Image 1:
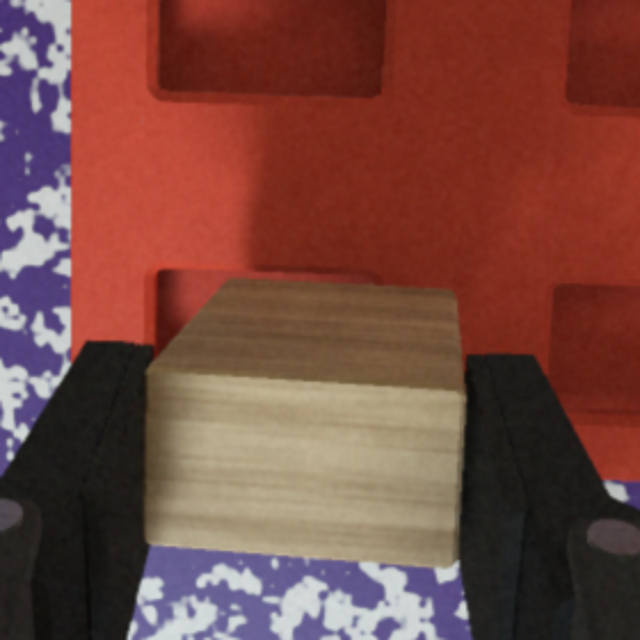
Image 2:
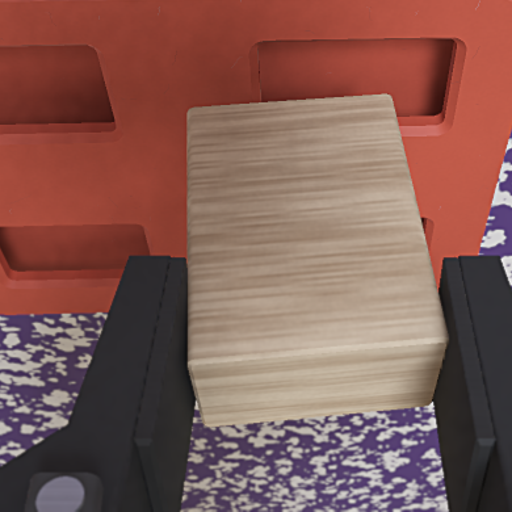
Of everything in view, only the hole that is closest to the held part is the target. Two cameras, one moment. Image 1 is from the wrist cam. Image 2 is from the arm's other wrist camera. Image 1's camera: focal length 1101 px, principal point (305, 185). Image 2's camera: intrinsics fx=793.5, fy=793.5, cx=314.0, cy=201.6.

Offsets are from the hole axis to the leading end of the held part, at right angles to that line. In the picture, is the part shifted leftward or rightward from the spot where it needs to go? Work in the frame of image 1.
It's shifted rightward.

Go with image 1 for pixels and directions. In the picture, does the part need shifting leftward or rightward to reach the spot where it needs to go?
It needs shifting leftward.

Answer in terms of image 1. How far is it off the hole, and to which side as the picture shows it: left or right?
12 mm to the right

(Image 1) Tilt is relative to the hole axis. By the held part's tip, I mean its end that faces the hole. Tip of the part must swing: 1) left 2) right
1

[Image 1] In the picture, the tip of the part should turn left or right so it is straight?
left

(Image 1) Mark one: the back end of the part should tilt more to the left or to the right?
right

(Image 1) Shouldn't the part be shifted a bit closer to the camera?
No

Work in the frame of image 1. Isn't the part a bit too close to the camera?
Yes

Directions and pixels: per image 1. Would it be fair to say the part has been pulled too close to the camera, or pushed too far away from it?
pulled
